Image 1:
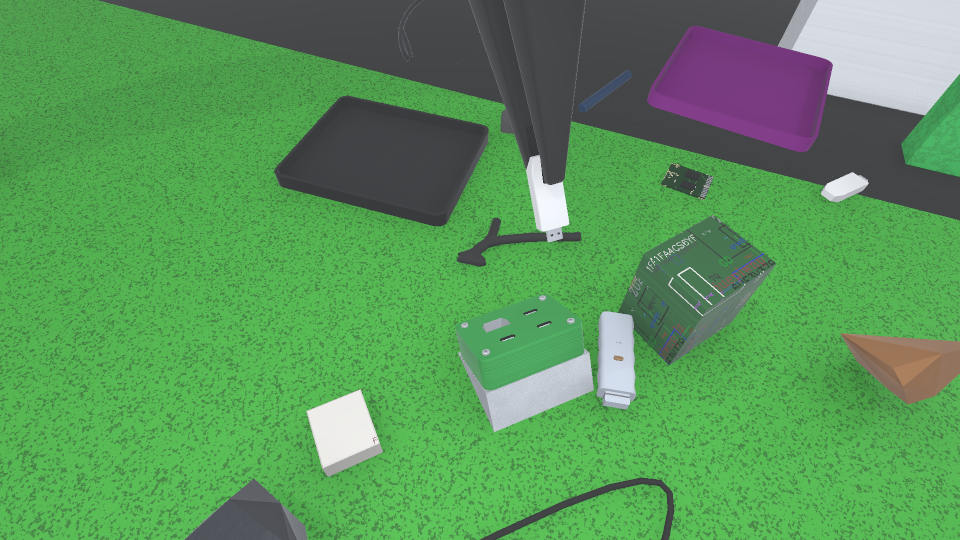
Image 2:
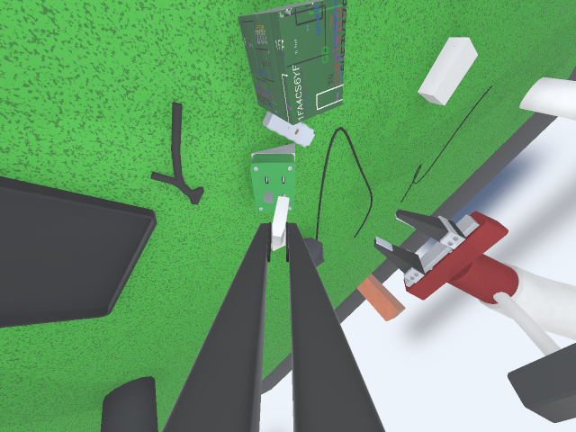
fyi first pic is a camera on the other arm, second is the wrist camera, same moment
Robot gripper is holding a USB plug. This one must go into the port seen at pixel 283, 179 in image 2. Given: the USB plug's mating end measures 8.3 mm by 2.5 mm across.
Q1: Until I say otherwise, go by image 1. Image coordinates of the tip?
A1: [555, 240]
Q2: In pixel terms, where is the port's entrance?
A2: [544, 324]
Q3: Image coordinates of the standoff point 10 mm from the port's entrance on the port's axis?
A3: [542, 308]
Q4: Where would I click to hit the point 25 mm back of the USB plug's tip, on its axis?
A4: [547, 192]
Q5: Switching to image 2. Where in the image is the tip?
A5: [284, 198]
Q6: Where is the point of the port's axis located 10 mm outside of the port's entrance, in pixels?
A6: [283, 185]
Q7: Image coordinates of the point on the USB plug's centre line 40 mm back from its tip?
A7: [277, 237]
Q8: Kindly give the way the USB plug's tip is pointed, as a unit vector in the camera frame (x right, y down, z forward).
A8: [0.10, -0.68, 0.73]
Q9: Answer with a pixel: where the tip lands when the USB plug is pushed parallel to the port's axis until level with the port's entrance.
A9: [283, 168]
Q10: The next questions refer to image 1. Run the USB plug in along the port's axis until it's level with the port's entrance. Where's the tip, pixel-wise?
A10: [564, 317]
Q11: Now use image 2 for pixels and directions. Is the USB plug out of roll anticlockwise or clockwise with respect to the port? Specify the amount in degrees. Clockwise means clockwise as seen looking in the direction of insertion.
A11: Clockwise, 6.0°
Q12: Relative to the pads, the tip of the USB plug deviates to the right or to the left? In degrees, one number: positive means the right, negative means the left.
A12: 6.8
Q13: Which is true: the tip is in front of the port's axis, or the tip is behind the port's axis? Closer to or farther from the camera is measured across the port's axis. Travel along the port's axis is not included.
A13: In front
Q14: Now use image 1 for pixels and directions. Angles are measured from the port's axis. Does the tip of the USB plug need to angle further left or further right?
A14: Further left
